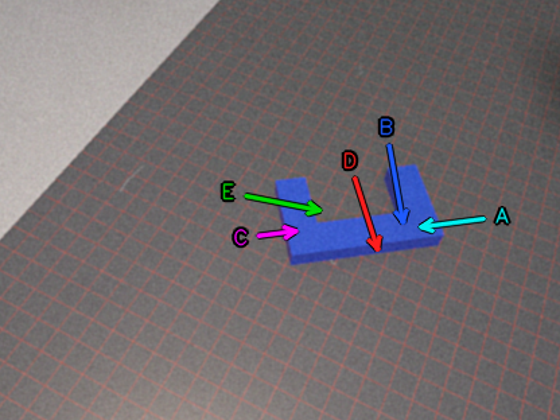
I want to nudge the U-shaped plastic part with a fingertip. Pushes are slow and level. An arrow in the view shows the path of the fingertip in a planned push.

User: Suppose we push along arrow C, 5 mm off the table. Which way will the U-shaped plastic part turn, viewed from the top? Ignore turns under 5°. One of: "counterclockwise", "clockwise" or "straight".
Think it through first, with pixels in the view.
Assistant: The push goes from [258, 235] to [295, 231].
In the view, it goes mostly right.
The center of mass is at [358, 220].
The push's line passes through the center of mass.
Pushing right, through the center of mass, slides it with almost no turn.
Answer: straight
